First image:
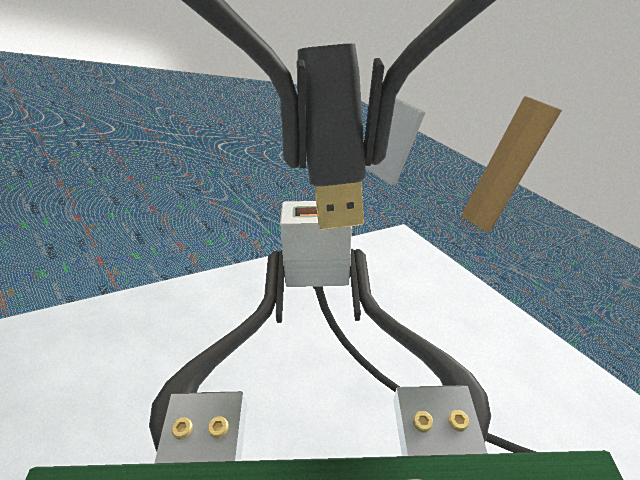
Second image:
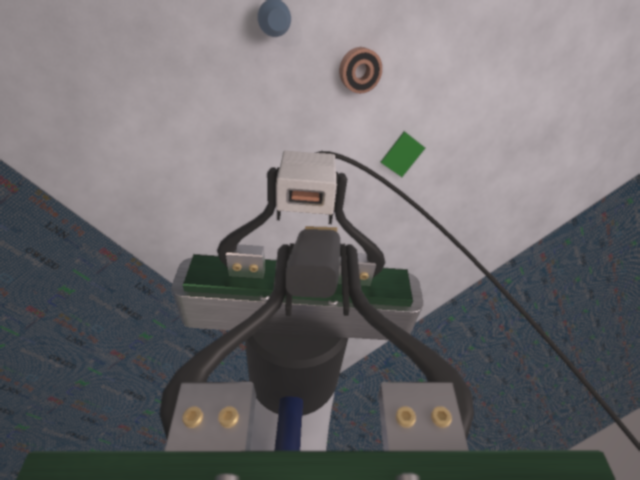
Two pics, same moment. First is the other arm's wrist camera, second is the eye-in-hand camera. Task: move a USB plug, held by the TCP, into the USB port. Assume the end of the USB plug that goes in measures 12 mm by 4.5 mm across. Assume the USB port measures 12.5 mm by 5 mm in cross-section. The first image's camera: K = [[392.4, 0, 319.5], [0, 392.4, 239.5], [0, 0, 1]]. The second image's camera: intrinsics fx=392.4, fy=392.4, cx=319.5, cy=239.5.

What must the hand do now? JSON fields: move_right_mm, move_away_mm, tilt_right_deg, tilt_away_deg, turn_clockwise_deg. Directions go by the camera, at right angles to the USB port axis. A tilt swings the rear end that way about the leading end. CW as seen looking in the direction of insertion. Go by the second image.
{"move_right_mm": -6.3, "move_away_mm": -12.6, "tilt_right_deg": 4, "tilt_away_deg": 17, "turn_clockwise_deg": 4}
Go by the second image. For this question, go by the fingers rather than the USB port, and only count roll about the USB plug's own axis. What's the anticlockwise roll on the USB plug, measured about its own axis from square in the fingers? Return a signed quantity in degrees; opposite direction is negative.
-1
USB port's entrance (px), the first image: [315, 211]
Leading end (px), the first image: [340, 225]
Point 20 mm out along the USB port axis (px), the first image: [314, 148]
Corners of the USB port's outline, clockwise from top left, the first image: [295, 207], [336, 206], [336, 215], [294, 216]
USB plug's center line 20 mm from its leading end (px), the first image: [334, 150]
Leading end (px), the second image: [321, 232]
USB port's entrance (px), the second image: [305, 197]
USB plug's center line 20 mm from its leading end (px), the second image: [317, 250]
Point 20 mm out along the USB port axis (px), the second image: [302, 228]
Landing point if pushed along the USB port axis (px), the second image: [321, 227]
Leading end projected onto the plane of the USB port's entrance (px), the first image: [340, 234]
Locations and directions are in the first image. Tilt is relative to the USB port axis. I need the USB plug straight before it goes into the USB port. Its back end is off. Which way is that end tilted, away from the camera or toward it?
Away from the camera.
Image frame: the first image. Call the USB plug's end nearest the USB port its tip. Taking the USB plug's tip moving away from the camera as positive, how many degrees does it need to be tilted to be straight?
17°
